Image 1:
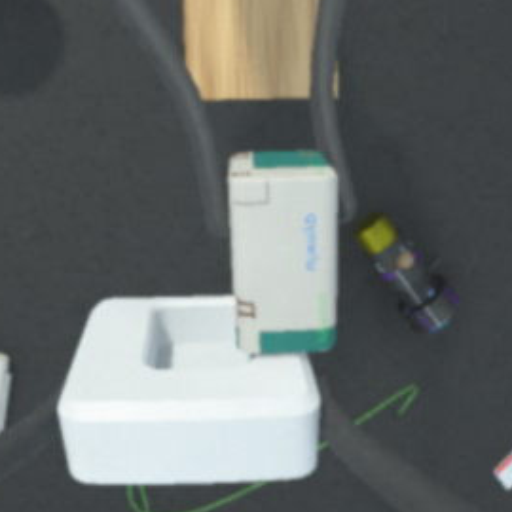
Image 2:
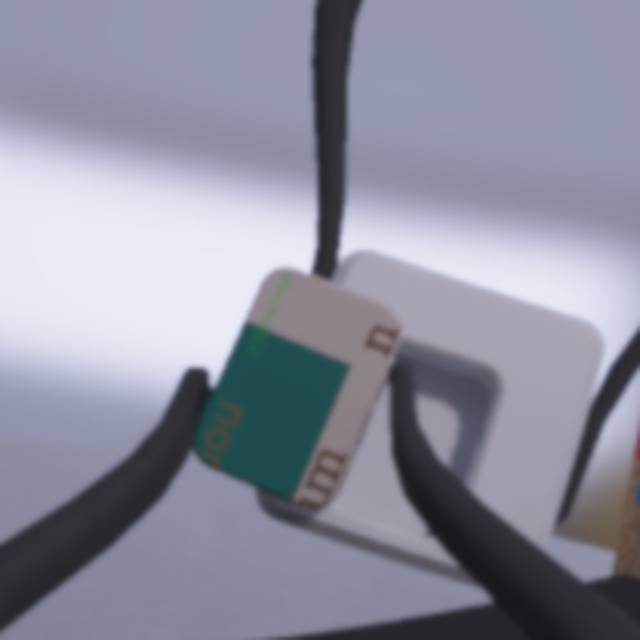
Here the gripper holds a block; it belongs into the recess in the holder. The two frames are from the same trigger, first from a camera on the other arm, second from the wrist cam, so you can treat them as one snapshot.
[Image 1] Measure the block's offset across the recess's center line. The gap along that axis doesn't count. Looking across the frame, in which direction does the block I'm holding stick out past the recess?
To the right.

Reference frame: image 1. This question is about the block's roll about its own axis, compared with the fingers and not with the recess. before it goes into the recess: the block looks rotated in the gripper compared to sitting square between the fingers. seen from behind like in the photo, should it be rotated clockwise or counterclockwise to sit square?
counterclockwise

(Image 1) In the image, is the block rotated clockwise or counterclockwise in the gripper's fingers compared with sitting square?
clockwise

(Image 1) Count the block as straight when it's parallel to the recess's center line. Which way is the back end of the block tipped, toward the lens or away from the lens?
Away from the lens

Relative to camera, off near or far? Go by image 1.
Far

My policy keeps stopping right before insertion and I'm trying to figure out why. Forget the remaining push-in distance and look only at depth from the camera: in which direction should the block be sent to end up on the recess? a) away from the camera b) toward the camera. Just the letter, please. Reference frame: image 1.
b

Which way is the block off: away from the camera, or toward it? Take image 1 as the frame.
away

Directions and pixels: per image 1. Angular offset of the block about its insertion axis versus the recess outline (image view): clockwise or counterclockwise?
clockwise

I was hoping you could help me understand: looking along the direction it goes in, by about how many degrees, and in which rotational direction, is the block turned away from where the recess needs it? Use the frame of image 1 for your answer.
3° clockwise
